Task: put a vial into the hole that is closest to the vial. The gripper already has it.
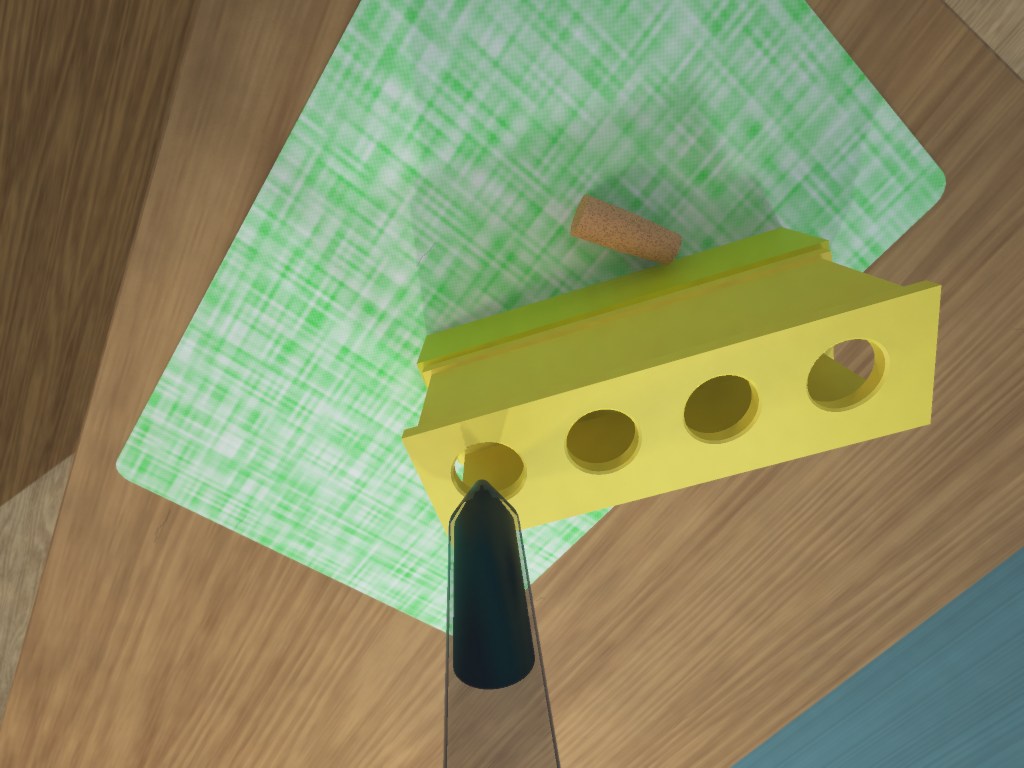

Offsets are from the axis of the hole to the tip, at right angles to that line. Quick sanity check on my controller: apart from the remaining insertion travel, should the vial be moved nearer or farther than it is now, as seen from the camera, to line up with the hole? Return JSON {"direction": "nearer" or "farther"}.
{"direction": "nearer"}
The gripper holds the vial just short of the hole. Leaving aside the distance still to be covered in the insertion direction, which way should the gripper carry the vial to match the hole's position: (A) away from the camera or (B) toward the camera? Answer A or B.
B
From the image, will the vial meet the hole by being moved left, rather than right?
No
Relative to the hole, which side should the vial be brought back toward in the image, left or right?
Right
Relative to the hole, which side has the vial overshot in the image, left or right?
Left
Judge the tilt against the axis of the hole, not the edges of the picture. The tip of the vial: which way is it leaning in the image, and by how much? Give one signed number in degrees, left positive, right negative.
3.7°
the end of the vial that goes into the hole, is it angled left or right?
left
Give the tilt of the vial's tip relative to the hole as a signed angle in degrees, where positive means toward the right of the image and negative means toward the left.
-3.7°
